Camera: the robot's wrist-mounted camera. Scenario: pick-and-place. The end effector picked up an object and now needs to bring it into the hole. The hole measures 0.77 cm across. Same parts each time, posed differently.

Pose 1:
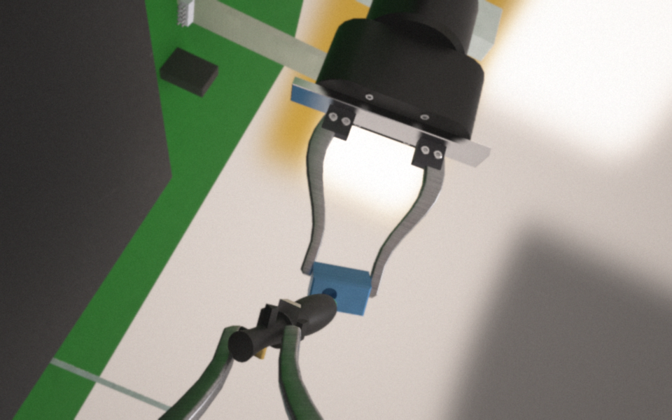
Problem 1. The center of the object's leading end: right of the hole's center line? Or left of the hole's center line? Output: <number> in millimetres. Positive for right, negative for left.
0
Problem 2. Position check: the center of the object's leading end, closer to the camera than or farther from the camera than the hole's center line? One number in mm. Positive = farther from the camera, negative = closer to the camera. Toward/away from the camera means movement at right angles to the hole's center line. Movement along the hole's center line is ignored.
-3
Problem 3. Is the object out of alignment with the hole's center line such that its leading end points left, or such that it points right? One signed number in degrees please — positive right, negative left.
24.3
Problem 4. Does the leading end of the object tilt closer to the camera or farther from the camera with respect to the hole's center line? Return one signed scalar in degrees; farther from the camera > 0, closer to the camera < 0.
23.2
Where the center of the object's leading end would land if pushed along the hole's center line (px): (330, 290)

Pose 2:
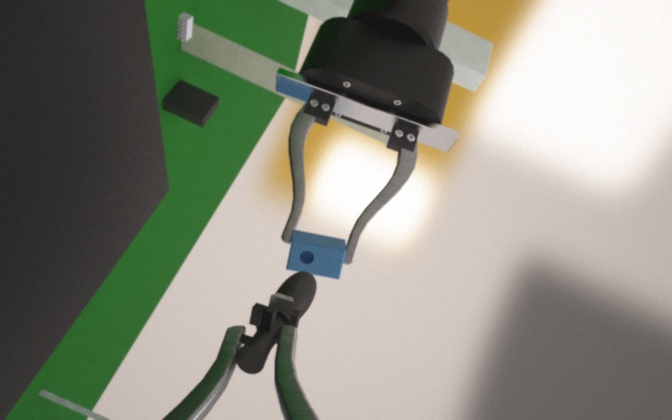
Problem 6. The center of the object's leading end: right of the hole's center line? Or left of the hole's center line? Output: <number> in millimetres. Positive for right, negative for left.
1
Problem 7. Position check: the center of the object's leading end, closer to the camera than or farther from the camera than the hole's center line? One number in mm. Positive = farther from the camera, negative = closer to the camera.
-1
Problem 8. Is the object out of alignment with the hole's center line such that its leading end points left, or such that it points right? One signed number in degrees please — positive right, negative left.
13.1
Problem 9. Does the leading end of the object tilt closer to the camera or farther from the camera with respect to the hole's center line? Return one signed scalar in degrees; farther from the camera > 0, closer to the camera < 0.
3.5
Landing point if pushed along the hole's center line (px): (309, 256)

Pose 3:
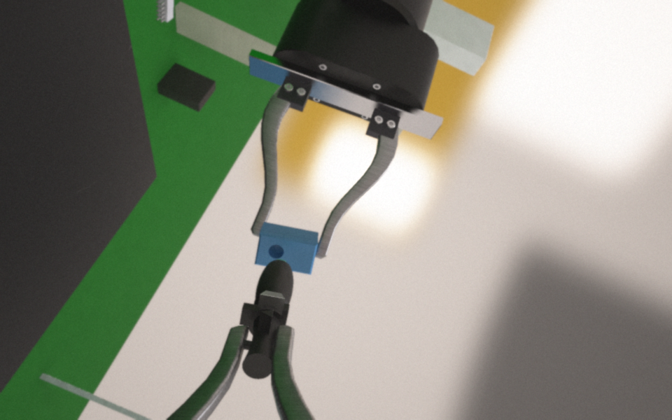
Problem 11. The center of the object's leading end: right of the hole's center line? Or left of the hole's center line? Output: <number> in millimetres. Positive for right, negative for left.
3
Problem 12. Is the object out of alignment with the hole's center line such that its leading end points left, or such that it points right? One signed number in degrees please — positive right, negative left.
0.0
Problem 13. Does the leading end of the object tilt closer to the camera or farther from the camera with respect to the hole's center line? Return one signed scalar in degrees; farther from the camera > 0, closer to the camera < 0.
0.0
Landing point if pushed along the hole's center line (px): (282, 252)
